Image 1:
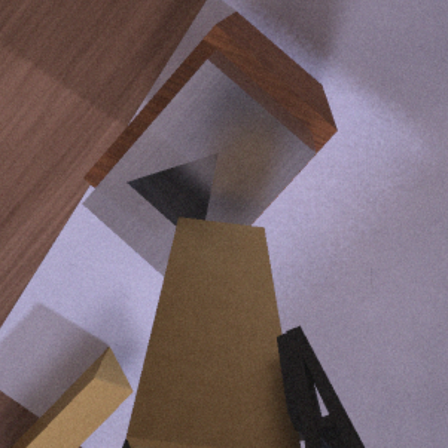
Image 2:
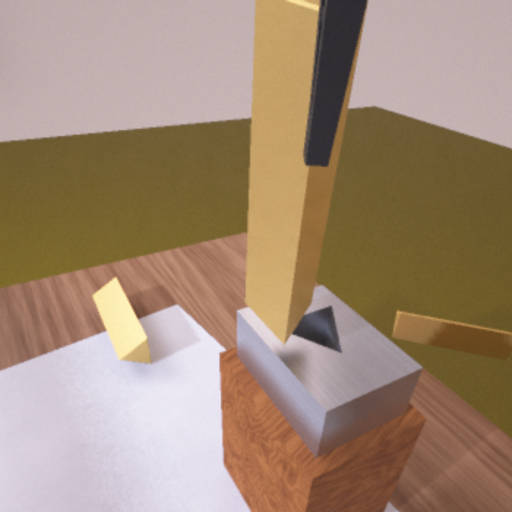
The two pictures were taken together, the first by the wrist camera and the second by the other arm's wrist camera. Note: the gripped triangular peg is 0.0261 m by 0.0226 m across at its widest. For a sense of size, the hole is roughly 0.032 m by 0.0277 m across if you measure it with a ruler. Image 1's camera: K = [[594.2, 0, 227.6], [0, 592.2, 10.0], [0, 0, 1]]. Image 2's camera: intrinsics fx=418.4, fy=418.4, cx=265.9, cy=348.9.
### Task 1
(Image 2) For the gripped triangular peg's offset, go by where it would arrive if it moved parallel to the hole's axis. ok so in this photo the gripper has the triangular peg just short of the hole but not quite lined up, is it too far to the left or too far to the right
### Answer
too far to the left

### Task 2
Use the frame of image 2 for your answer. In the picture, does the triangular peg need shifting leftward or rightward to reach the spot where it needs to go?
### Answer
It needs shifting rightward.

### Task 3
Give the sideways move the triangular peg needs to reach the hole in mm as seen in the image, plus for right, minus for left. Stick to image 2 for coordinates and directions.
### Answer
+13.8 mm

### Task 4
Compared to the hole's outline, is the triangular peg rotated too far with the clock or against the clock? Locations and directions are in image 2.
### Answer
with

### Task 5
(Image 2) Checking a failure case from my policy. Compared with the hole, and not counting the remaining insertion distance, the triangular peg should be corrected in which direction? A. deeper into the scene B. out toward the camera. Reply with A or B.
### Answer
A

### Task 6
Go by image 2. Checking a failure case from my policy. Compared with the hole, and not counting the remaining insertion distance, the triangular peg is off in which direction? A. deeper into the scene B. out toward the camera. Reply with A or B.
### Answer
B

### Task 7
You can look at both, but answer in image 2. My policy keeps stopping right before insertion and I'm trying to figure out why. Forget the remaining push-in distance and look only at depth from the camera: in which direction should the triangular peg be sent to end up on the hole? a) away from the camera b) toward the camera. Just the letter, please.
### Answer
a

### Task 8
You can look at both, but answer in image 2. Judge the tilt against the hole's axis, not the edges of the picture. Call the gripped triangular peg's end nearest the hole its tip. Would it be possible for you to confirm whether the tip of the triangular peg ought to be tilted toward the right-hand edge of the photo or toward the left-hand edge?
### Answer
It ought to be tilted toward the right-hand edge.

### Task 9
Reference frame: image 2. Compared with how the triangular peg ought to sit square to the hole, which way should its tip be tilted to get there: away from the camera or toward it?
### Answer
Toward it

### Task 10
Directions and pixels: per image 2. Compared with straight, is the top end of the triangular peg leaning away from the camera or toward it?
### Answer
Toward

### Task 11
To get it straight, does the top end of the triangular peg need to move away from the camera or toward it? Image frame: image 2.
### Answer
Away
